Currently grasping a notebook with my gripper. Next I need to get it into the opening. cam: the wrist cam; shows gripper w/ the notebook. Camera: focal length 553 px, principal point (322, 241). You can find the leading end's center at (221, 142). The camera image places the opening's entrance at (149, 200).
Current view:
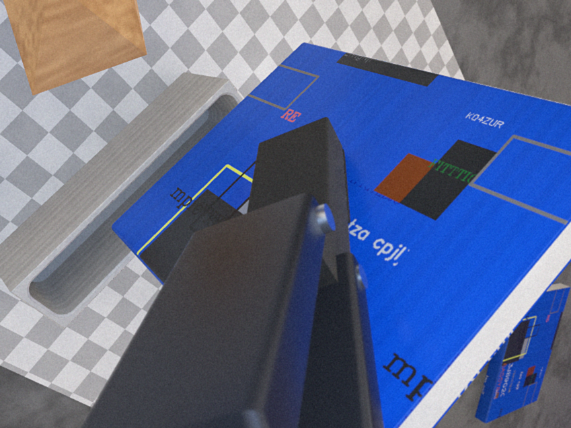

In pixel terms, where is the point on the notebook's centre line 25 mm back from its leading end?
(263, 165)

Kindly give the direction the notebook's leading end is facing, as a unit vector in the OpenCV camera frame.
[-0.60, -0.39, 0.70]

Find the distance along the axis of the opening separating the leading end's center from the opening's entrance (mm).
14.3

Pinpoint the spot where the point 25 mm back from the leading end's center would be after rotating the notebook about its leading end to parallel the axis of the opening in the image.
(266, 156)

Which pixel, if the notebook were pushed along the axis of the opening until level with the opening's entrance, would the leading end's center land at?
(199, 135)

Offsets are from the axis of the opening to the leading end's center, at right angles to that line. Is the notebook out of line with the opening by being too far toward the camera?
No

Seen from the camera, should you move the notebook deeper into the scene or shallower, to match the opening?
Shallower

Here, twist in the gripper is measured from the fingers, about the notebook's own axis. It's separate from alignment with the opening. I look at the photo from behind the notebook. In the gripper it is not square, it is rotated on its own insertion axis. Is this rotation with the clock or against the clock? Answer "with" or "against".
against

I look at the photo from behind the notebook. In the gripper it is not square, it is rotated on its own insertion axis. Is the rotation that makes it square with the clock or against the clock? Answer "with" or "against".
with

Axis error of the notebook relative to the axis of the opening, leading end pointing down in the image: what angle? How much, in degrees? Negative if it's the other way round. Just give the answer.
-6

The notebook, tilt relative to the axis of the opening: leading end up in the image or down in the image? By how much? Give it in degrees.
6° up

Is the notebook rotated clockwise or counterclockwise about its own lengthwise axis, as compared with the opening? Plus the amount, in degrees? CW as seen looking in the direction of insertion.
1° counterclockwise

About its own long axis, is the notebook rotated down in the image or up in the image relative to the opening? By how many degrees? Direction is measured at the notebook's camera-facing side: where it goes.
1° down
